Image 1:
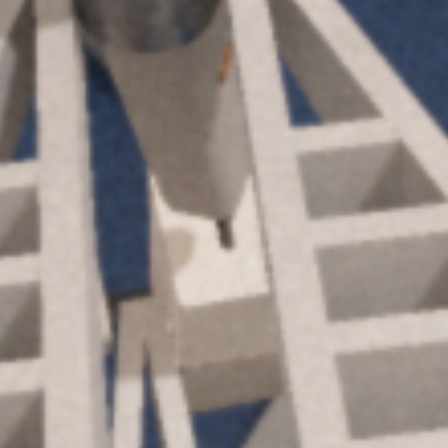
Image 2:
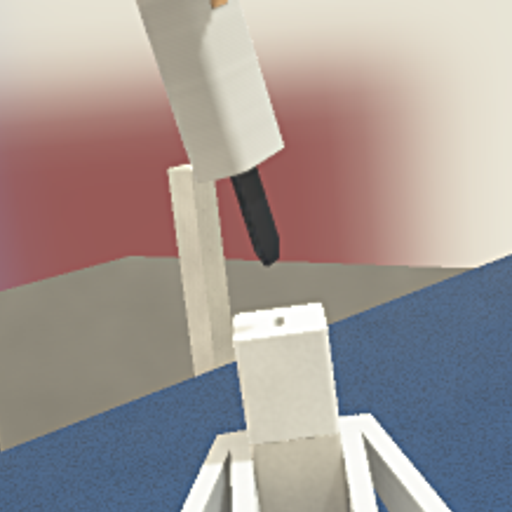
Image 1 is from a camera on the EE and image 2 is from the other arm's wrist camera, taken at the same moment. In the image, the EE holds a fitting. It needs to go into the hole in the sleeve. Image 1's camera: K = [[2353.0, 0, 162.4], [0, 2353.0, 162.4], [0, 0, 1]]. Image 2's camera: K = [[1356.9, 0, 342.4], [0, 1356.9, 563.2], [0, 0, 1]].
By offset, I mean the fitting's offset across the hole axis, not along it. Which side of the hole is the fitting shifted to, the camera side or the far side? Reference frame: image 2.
The camera side, 2.5 mm.
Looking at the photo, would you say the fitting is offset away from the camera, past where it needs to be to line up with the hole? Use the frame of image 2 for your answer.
No
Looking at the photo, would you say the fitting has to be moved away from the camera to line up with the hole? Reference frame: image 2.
Yes
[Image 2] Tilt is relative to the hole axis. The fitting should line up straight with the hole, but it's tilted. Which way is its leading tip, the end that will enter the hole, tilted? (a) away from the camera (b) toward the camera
a
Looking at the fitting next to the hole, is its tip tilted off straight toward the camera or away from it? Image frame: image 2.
Its tip is tilted off away from the camera.
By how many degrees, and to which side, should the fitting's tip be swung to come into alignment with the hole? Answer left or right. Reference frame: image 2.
10 degrees, left
